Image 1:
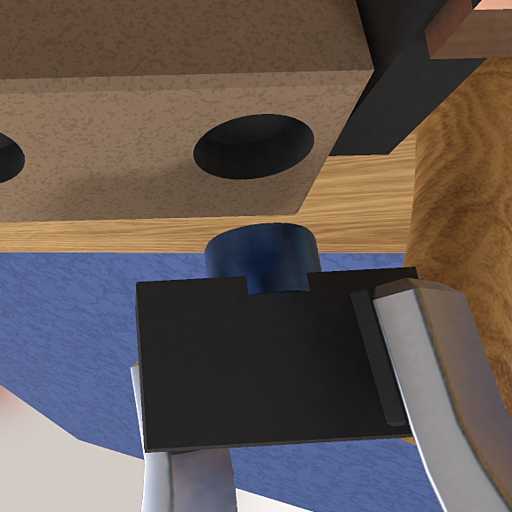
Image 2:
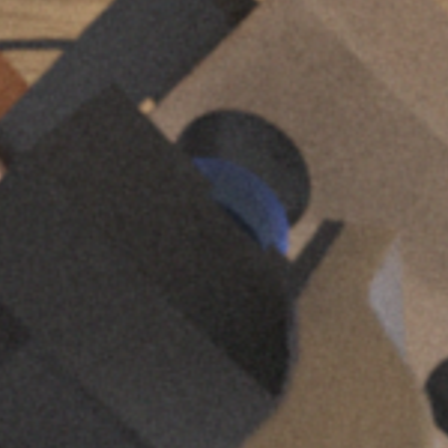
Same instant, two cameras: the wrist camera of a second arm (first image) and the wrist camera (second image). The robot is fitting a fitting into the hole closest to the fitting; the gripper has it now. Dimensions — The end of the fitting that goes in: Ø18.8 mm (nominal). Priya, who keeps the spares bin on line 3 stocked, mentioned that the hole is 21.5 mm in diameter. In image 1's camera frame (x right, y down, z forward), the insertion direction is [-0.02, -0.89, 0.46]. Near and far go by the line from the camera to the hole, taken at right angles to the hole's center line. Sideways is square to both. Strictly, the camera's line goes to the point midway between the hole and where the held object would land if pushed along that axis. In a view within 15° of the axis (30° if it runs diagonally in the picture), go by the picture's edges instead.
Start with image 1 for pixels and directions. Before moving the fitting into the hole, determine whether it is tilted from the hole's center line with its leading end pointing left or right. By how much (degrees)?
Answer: left, 1°
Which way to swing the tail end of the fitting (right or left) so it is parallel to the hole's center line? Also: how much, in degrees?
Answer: left, 1°
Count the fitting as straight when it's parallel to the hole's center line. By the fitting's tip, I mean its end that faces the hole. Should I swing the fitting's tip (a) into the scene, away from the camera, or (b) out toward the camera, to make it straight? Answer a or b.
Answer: a
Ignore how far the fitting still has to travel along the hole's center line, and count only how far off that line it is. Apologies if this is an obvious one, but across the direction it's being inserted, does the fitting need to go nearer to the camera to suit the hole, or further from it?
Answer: nearer
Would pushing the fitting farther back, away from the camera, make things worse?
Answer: Yes
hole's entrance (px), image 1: (252, 149)
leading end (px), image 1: (258, 242)
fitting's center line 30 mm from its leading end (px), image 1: (286, 426)
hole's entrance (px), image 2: (239, 176)
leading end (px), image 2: (220, 222)
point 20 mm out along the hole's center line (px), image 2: (194, 245)
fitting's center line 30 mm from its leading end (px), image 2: (140, 340)
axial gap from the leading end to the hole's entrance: 16.9 mm
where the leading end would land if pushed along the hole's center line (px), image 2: (256, 166)
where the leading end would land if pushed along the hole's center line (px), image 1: (246, 159)
